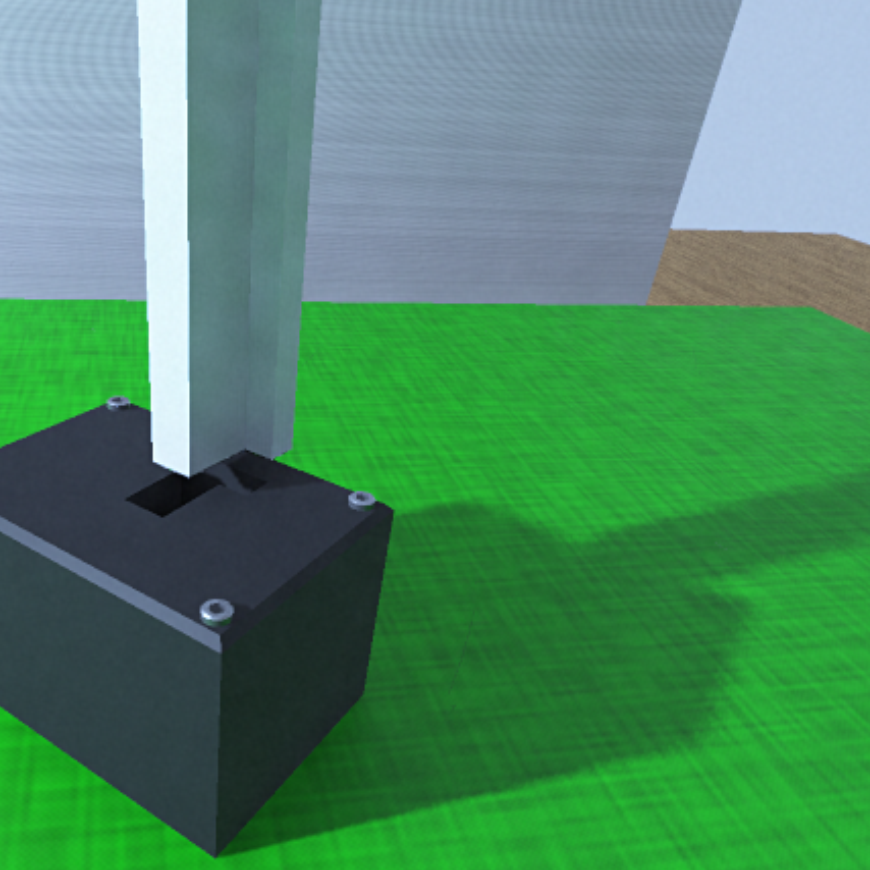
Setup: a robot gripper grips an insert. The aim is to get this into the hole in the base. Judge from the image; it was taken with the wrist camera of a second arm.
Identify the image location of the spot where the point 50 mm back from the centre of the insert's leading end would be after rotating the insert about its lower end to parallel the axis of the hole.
(215, 223)
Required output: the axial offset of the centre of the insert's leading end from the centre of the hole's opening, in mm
4.3 mm
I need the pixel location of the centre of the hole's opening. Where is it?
(184, 484)
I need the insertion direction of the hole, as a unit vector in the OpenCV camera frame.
[-0.06, 0.83, 0.55]
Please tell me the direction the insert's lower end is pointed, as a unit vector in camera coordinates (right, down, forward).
[-0.05, 0.86, 0.52]
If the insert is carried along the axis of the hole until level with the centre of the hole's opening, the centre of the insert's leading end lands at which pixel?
(211, 470)
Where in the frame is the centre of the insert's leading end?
(211, 454)
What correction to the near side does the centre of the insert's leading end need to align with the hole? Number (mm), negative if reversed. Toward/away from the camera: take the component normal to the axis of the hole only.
6.5
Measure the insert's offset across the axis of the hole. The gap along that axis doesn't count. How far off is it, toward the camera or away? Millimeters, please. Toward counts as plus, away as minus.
-6.5 mm
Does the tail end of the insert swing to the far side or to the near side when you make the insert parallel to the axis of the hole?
Near side
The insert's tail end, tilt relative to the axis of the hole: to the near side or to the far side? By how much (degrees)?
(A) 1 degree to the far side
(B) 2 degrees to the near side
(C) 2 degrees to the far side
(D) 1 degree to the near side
C
